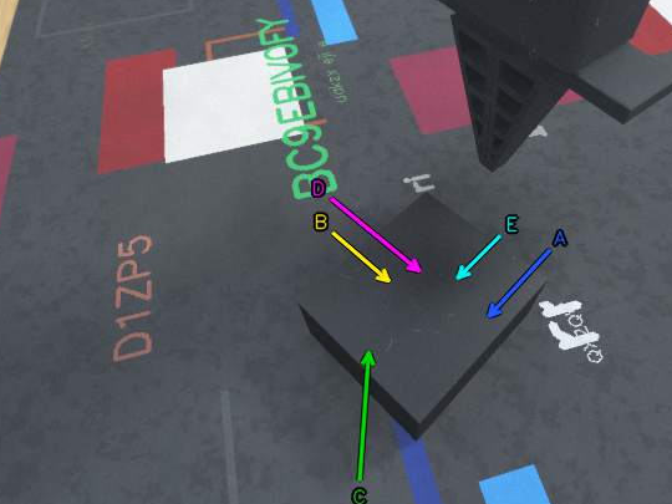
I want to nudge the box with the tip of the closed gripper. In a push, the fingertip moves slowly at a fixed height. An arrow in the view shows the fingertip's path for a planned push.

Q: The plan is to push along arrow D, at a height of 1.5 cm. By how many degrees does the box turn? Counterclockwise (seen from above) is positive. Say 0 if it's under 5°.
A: -16
